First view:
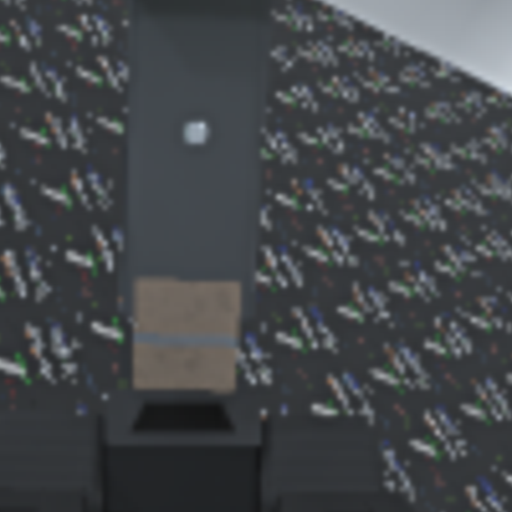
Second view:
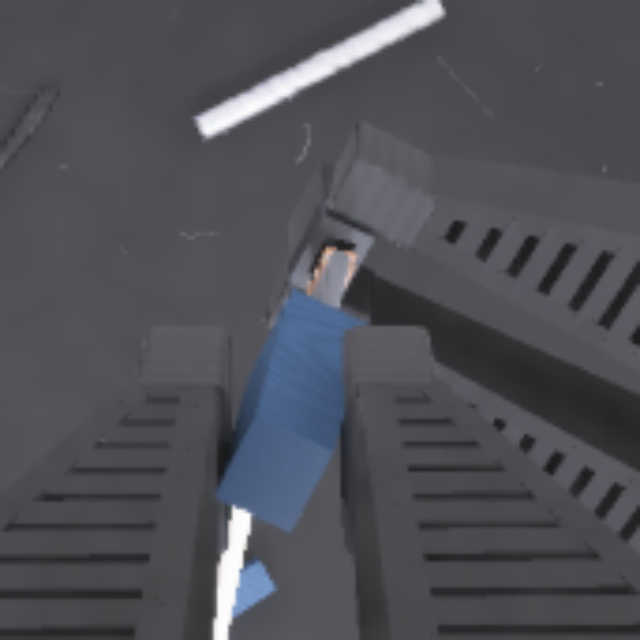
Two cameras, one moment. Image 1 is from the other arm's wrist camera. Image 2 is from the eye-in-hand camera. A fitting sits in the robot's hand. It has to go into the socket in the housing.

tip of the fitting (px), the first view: (182, 379)
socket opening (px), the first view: (183, 416)
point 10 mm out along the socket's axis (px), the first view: (184, 304)
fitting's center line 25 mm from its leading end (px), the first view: (198, 57)
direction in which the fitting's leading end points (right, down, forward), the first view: [-0.05, 0.91, 0.41]
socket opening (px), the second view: (331, 260)
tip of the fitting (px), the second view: (332, 270)
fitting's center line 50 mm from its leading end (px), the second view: (292, 409)
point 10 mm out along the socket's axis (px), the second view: (333, 288)
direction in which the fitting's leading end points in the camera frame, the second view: [0.09, -0.35, 0.93]
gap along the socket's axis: 3.5 mm
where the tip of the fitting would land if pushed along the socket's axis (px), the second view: (331, 260)
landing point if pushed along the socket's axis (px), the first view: (182, 417)
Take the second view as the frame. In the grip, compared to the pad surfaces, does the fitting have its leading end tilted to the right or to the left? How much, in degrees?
right, 7 degrees
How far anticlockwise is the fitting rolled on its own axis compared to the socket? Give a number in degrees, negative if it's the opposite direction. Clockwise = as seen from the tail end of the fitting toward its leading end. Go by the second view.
+2
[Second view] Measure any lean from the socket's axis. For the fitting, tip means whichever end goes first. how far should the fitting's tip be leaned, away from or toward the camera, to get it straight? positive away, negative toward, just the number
-6°
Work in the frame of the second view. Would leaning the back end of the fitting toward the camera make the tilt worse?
Yes
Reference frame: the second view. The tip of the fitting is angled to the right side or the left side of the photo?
It is angled to the right side.
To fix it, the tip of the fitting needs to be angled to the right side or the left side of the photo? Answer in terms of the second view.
It needs to be angled to the left side.
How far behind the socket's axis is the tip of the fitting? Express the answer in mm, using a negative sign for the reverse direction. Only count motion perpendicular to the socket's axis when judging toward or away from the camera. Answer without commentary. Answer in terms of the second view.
+0.1
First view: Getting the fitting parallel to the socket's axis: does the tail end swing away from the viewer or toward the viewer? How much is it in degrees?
toward, 9 degrees
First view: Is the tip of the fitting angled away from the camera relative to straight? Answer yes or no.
no
